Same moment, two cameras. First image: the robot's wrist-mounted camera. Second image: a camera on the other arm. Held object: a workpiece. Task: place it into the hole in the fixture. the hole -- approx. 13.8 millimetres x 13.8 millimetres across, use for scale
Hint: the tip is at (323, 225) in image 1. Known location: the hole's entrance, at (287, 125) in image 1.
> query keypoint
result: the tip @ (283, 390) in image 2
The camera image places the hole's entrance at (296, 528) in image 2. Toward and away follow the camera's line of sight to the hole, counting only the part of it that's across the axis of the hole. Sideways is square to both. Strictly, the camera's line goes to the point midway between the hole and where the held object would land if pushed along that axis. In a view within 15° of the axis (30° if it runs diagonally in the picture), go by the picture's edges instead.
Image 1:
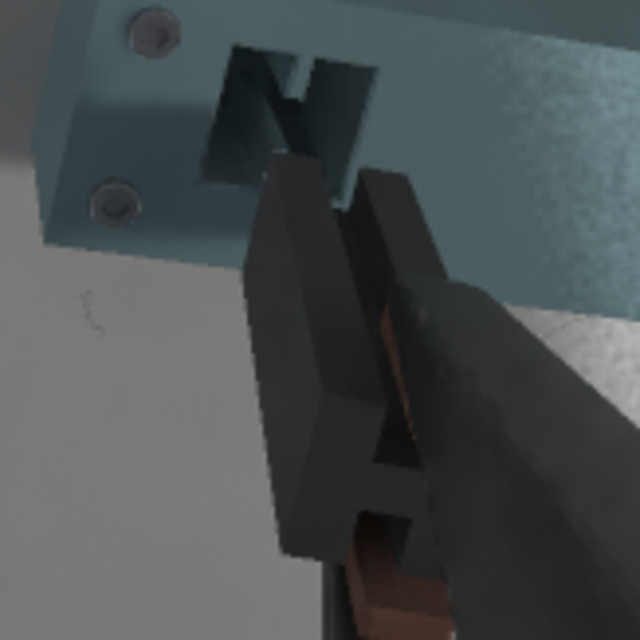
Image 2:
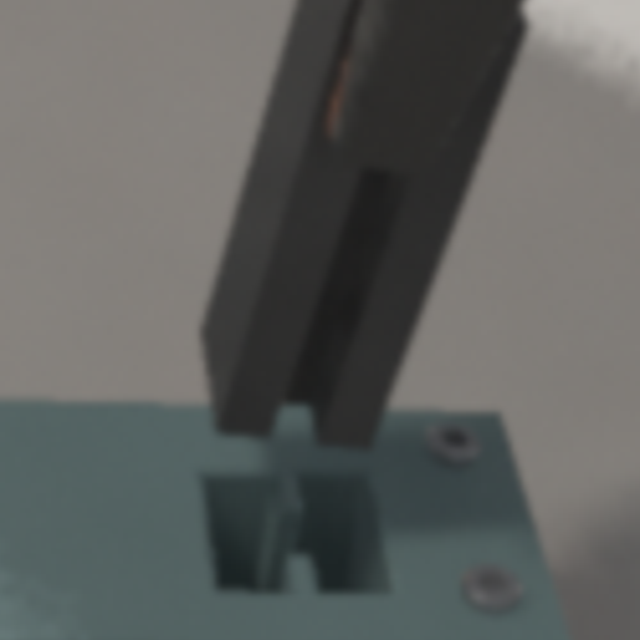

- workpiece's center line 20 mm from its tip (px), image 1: (354, 345)
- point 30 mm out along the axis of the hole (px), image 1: (369, 302)
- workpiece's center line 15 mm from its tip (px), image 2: (334, 235)
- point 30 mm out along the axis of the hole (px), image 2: (352, 213)
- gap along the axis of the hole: 11 mm
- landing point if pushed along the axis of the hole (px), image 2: (266, 494)
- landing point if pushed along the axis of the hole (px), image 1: (297, 167)
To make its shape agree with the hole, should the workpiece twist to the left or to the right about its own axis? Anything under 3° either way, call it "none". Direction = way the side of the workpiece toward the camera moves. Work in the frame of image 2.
none
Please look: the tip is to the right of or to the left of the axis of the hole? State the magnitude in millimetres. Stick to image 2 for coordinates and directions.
left, 3 mm
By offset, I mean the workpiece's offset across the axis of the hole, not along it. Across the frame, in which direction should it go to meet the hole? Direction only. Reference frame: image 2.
right
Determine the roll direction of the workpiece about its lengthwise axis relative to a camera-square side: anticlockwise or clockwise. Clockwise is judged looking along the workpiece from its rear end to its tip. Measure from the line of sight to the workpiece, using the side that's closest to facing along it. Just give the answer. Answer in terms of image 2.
anticlockwise
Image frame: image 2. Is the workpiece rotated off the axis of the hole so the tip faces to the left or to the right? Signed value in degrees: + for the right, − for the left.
-7
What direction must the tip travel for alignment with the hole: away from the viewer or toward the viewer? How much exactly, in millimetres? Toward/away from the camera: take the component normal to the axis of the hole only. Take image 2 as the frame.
toward, 3 mm
